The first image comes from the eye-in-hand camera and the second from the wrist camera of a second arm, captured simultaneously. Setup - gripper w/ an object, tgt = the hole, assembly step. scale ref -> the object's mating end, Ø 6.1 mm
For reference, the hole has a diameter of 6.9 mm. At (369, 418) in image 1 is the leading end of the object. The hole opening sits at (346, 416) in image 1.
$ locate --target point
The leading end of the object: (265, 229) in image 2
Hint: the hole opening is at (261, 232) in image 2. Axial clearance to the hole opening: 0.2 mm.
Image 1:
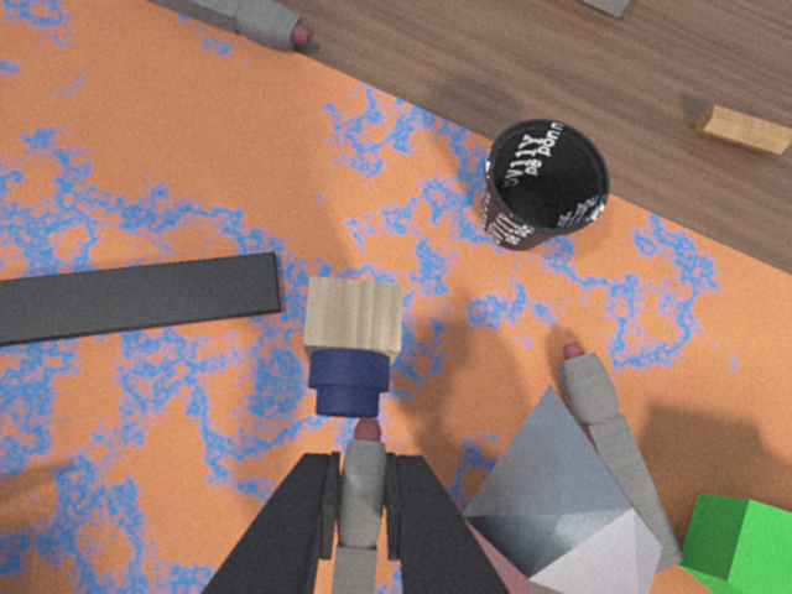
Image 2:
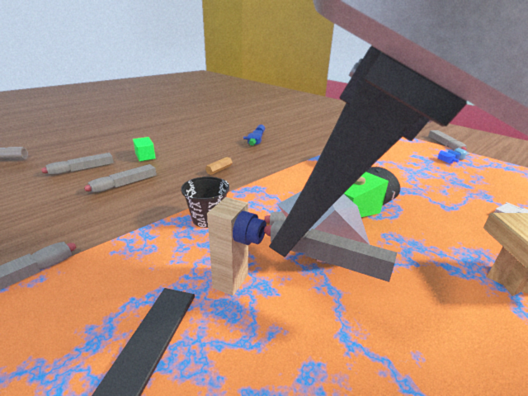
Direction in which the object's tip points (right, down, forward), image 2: [-0.89, -0.23, 0.40]
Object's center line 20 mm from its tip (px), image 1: (359, 516)
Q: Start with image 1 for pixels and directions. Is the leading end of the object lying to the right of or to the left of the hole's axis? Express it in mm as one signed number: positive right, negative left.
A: 4.9
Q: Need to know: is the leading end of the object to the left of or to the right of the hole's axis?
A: Right
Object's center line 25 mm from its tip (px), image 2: (307, 241)
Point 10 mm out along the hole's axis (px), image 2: (278, 237)
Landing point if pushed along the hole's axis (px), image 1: (369, 417)
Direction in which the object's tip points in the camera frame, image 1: [0.08, -0.95, 0.31]
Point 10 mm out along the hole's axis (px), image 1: (343, 464)
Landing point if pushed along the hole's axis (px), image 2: (265, 229)
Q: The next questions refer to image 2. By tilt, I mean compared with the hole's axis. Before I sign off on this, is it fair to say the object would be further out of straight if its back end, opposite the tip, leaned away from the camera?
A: No
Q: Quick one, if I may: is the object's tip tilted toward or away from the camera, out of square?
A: Away
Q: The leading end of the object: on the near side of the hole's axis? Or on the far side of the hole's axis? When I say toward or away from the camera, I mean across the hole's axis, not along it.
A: Far side
